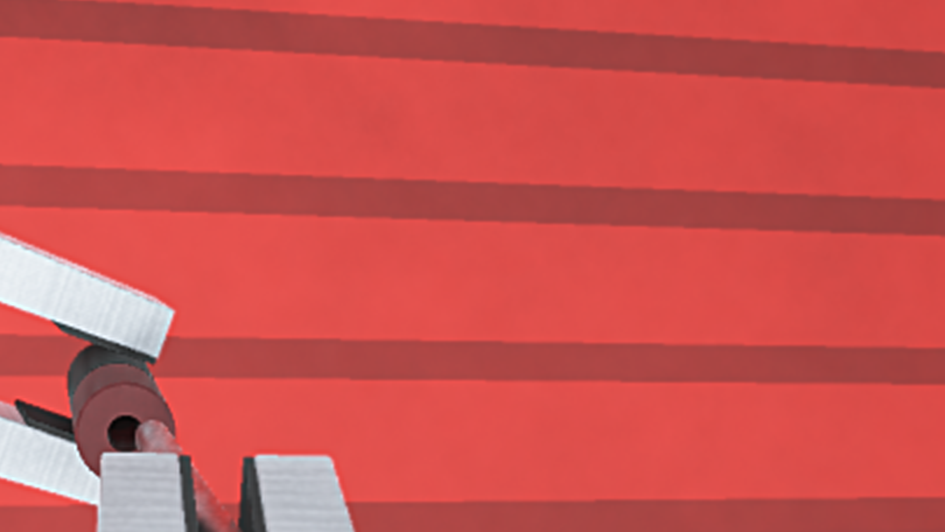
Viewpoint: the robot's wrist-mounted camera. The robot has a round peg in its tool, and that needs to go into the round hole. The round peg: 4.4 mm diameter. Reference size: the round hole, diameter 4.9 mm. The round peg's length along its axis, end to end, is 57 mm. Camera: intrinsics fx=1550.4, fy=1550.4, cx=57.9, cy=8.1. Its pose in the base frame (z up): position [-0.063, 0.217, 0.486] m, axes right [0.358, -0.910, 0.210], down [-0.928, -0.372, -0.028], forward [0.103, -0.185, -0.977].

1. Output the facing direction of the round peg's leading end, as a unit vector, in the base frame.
[0.01, -0.15, -0.99]
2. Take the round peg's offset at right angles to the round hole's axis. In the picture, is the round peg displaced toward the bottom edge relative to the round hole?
No
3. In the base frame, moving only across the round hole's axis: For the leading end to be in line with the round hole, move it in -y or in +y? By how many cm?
0.2 cm +y
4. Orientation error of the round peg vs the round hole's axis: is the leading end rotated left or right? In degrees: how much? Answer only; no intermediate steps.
3° left
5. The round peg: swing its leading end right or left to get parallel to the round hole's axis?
right
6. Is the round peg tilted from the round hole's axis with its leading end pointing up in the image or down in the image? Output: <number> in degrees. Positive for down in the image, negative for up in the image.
0
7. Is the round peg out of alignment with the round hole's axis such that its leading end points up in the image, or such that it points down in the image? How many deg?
0°
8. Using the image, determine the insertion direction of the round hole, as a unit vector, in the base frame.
[0.02, -0.19, -0.98]
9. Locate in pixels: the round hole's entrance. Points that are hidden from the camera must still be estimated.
[125, 433]
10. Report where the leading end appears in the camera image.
[152, 438]
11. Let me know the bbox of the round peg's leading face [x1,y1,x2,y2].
[134, 420, 169, 456]
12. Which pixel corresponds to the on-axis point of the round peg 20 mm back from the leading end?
[175, 474]
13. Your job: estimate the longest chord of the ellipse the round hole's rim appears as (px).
38
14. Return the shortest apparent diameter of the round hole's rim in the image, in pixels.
37
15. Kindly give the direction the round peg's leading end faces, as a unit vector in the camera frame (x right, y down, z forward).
[-0.07, 0.08, 0.99]
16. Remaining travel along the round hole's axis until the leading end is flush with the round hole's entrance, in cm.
Unclear when looking along the axis: roughly 0 to 2.2 cm. A look from the side would help.
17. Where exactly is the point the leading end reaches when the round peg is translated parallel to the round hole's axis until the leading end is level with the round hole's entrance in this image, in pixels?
[145, 421]
